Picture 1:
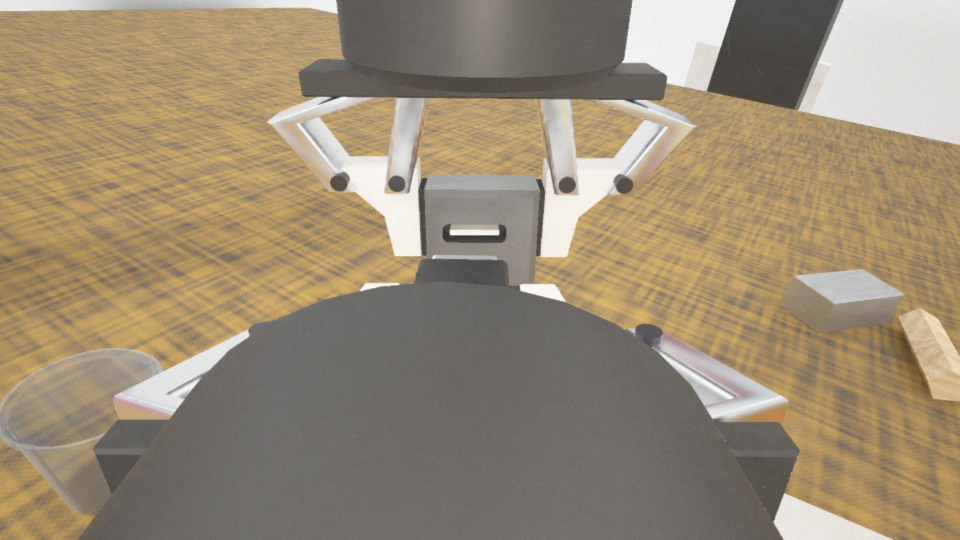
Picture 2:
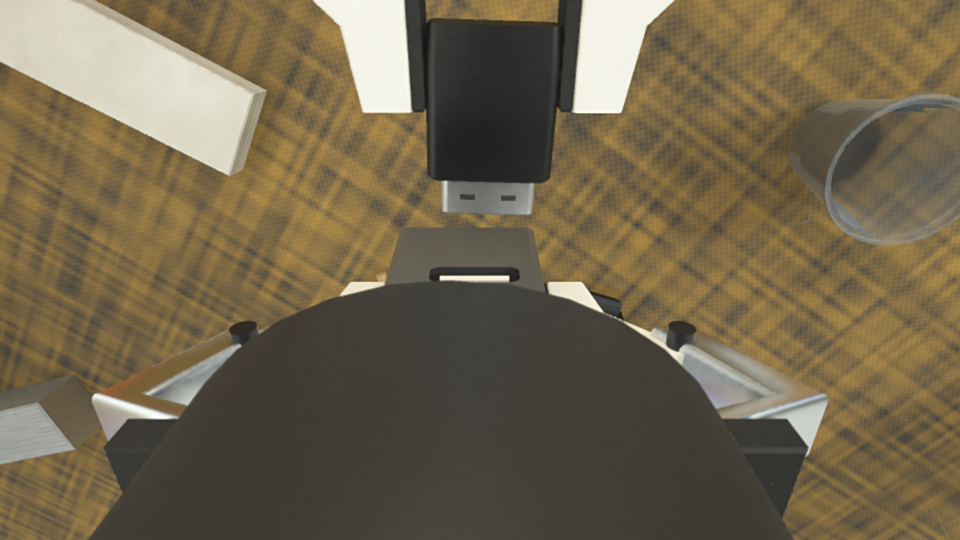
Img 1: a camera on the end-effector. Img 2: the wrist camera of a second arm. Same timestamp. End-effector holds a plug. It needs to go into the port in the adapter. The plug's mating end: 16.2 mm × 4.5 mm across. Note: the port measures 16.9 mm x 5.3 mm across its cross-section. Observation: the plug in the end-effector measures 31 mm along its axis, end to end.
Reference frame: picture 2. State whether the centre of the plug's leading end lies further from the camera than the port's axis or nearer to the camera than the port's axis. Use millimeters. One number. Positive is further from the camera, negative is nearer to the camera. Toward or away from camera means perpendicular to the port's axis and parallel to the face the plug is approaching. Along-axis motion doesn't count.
3.1
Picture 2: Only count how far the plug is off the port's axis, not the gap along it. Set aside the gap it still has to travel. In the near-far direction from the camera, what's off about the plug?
It's too far from the camera.
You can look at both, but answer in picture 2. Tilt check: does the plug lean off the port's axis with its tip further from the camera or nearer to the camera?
Nearer
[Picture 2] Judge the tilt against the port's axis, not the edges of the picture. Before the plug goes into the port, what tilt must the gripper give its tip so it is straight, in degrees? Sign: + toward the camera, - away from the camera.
-2°
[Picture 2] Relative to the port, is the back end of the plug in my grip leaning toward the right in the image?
Yes
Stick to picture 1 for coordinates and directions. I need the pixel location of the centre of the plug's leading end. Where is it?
(465, 263)
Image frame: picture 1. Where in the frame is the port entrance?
(474, 233)
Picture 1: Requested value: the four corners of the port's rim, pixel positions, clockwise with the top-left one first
(442, 224), (506, 224), (506, 243), (442, 242)
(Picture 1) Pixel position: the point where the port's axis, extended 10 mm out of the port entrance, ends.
(474, 248)
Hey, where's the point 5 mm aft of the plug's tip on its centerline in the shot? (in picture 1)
(464, 272)
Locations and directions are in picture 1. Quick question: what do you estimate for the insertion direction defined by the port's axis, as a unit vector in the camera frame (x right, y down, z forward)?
[-0.01, -0.43, 0.90]
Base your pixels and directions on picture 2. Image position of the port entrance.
(474, 274)
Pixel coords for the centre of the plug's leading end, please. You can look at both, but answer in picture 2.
(487, 209)
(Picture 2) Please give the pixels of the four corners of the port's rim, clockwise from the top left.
(430, 267), (518, 267), (520, 281), (428, 281)
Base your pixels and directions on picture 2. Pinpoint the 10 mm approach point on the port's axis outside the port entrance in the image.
(474, 226)
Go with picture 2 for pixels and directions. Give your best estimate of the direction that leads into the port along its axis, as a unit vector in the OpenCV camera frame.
[0.00, 0.86, 0.51]
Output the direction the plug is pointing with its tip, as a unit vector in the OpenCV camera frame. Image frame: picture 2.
[-0.03, 0.87, 0.48]
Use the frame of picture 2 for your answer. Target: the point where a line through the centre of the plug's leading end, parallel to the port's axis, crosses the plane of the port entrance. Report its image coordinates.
(486, 266)
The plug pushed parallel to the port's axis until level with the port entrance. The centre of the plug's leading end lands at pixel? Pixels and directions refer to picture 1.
(465, 244)
